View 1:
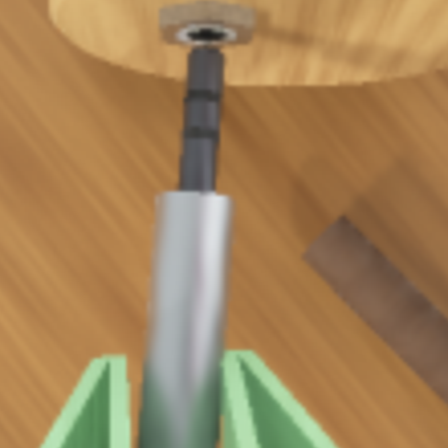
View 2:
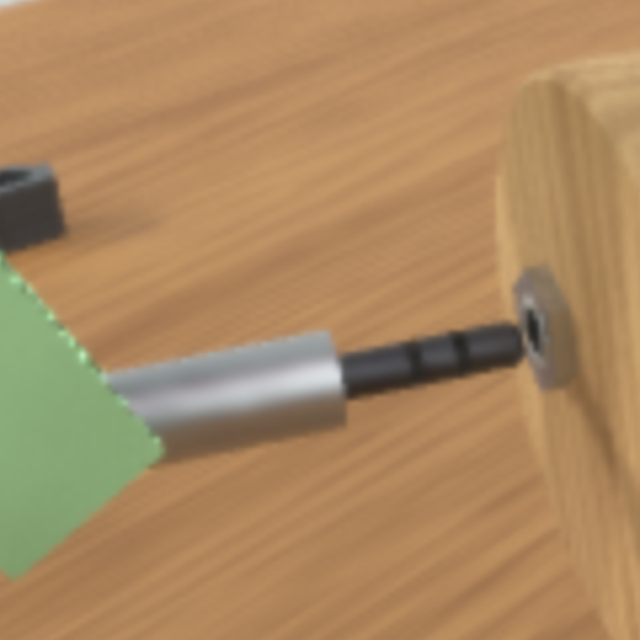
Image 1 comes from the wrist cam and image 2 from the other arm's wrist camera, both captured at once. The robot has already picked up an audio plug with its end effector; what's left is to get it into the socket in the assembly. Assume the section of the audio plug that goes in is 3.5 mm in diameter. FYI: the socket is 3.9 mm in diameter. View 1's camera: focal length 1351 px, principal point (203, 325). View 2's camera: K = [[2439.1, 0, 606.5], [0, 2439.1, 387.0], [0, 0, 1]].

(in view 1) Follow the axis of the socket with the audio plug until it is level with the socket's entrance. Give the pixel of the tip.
(207, 36)

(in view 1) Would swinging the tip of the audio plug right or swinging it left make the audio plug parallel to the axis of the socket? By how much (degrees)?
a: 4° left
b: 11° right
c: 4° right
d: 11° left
a

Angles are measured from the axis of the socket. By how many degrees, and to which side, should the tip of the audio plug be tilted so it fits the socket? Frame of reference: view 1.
4° to the left

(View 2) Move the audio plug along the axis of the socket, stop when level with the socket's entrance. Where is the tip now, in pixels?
(535, 338)

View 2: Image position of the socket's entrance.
(534, 331)

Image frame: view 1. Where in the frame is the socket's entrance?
(206, 35)

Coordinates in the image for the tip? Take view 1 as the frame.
(207, 49)

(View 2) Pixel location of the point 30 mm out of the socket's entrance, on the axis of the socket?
(136, 420)

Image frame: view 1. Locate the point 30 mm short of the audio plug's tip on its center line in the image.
(183, 374)

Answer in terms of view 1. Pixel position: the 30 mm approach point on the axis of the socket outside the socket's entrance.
(205, 361)

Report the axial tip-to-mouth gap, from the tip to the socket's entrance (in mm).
1.2 mm

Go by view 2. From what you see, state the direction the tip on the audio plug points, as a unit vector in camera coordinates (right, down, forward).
[0.95, -0.20, 0.22]

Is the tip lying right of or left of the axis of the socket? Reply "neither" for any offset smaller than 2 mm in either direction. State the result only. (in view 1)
neither

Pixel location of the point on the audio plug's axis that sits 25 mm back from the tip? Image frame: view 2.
(186, 409)

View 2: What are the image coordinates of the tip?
(519, 342)

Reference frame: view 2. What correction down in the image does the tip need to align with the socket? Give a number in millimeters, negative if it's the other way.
-0.5
